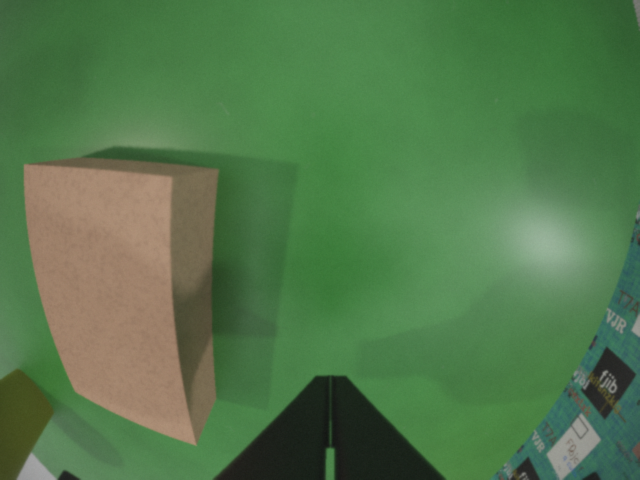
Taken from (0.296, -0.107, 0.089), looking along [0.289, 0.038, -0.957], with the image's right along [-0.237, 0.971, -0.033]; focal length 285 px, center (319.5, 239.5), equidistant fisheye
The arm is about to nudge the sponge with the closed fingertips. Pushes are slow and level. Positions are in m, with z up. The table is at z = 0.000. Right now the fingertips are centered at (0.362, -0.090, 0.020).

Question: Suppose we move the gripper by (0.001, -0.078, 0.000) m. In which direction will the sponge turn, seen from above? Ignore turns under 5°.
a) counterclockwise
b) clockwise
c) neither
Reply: c

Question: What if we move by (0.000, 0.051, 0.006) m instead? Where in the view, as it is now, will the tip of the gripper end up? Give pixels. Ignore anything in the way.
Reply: (465, 404)

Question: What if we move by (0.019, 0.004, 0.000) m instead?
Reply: (326, 414)

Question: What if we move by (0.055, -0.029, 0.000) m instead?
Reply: (234, 442)
